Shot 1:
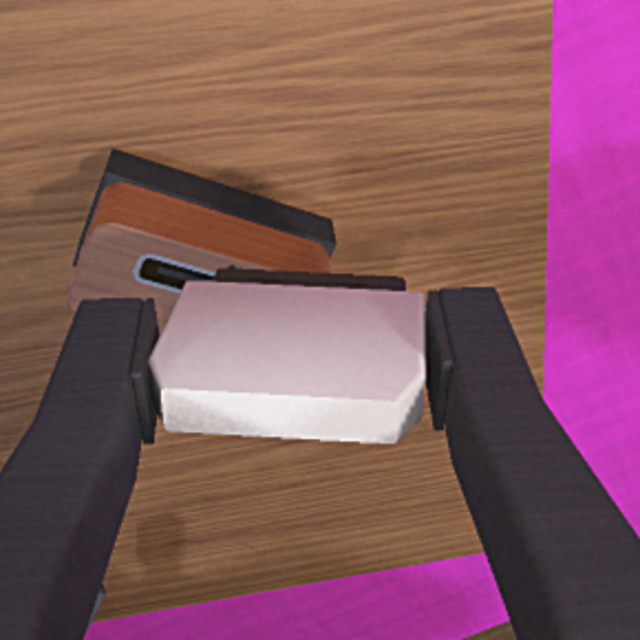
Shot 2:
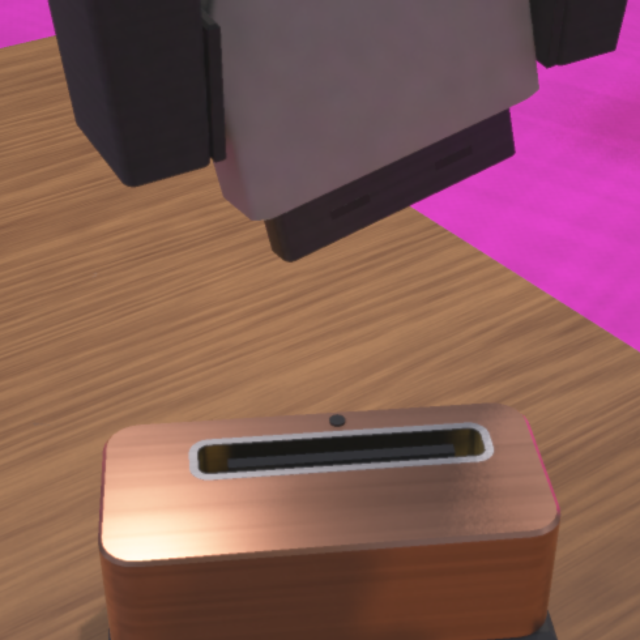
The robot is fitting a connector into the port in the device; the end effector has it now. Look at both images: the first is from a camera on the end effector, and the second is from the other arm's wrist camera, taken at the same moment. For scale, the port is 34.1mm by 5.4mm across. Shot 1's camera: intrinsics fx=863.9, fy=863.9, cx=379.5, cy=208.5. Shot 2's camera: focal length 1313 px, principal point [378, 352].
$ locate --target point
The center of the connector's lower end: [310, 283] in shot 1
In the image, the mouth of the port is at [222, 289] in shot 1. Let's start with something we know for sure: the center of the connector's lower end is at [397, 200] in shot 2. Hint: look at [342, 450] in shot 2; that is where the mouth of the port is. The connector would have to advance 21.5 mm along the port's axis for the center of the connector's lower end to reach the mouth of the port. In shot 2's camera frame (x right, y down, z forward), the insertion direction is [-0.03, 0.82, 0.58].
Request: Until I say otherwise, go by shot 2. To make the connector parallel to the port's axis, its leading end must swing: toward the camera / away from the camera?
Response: Toward
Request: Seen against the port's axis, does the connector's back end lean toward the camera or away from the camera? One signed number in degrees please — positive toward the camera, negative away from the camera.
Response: +2
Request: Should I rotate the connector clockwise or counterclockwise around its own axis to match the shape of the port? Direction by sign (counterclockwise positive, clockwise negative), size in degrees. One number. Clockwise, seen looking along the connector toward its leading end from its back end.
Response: -24
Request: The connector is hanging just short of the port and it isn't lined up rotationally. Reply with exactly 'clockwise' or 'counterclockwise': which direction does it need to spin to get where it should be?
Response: clockwise
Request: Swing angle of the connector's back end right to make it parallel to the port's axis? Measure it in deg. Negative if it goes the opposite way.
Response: +12
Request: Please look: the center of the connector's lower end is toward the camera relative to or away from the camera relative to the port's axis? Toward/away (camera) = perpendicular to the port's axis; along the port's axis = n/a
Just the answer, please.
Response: Away
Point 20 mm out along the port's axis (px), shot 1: [220, 353]
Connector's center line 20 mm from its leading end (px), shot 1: [295, 350]
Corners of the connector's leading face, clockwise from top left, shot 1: [215, 266], [406, 276], [405, 300], [217, 291]
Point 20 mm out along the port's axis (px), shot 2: [344, 310]
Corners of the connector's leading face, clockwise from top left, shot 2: [268, 249], [496, 141], [519, 154], [288, 266]
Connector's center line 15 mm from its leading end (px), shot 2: [374, 90]
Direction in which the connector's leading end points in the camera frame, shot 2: [0.18, 0.78, 0.59]
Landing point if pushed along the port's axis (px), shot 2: [391, 343]
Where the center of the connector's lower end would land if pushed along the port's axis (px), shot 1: [302, 220]
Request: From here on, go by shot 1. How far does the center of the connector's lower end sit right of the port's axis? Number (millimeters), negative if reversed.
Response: +16.7
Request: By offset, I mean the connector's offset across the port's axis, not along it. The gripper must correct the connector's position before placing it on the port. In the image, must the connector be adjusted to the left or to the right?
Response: To the left
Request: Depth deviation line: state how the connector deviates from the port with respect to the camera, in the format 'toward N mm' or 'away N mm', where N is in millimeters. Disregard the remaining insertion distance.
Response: toward 16.0 mm
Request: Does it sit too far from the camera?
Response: No.
